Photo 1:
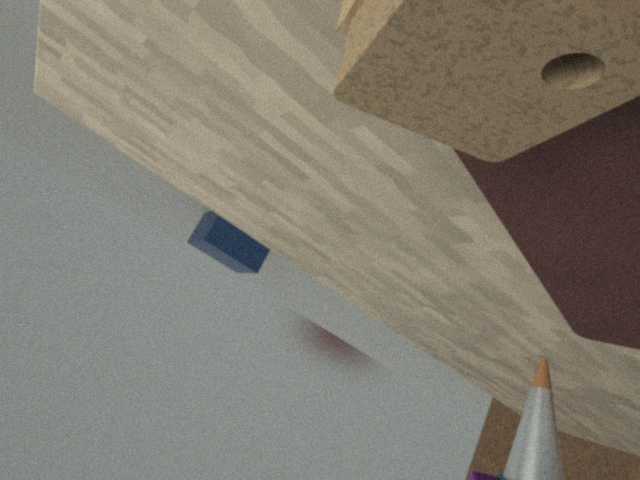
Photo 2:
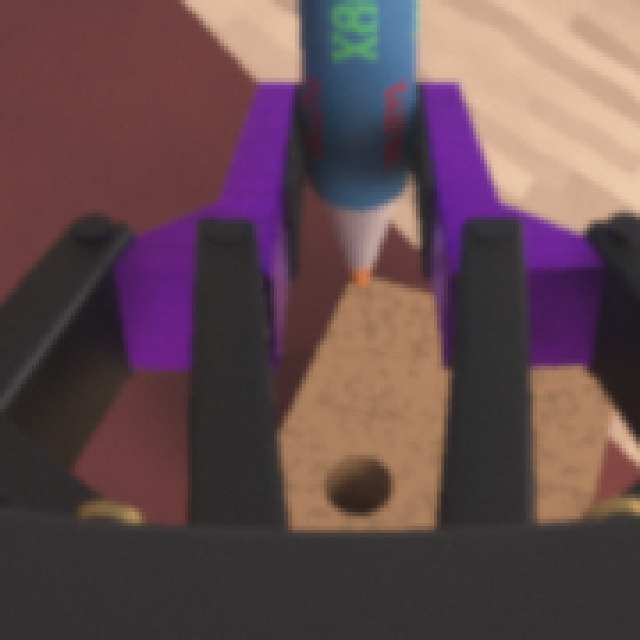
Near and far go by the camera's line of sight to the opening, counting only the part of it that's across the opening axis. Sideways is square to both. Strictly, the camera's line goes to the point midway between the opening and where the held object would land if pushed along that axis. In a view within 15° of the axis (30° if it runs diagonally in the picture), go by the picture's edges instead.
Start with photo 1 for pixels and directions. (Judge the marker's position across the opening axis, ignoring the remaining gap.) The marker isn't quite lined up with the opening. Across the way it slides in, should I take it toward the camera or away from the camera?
toward
